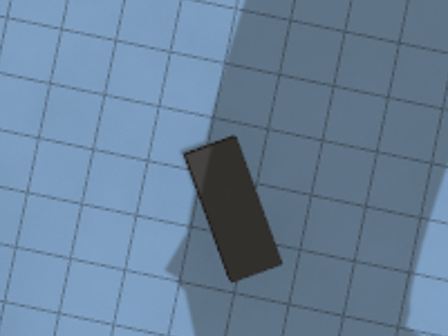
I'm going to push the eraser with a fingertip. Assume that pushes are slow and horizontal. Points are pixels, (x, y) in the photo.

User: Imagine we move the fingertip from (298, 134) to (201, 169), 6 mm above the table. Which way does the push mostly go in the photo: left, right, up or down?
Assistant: left

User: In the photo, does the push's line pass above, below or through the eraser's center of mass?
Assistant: Above it

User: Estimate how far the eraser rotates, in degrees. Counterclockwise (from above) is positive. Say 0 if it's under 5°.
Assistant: 39
